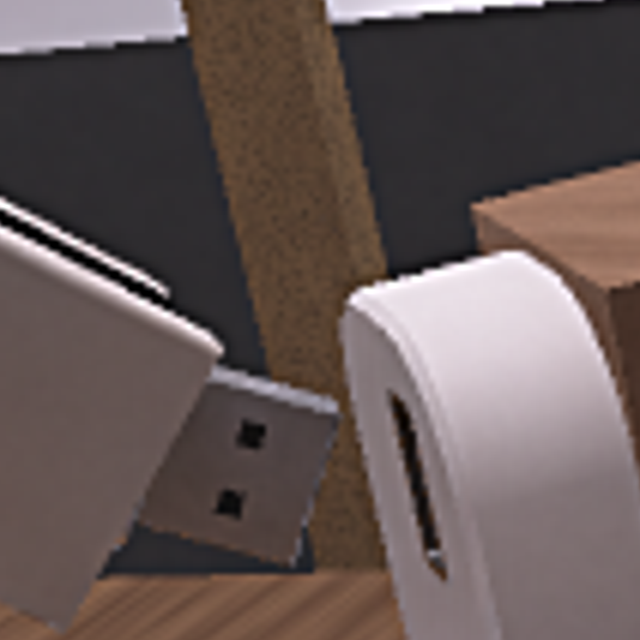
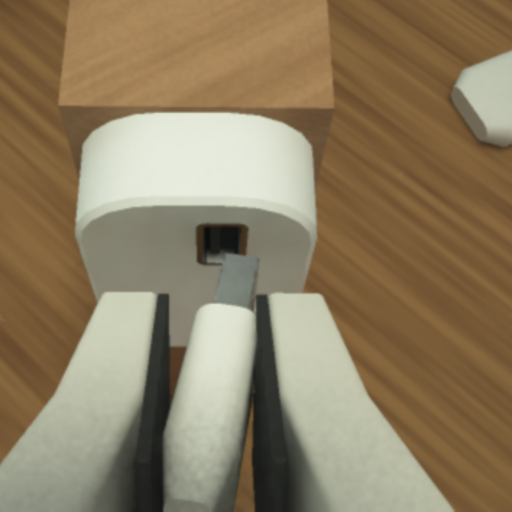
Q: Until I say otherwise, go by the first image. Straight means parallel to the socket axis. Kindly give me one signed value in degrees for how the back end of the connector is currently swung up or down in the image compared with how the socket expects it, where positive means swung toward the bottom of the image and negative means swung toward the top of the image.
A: -31°
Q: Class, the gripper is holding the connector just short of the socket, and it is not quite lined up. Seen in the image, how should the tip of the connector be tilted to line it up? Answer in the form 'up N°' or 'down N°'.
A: up 31°
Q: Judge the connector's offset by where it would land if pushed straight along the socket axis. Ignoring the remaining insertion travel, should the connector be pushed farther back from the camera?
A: Yes.
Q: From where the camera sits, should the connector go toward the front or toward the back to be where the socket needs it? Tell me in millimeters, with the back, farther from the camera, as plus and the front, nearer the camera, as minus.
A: +3.1 mm
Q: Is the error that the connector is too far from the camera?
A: No
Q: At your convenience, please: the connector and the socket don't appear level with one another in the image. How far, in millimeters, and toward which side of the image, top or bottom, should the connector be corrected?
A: Toward the bottom, 2.2 mm
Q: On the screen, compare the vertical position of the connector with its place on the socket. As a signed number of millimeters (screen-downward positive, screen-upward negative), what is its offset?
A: -2.2 mm
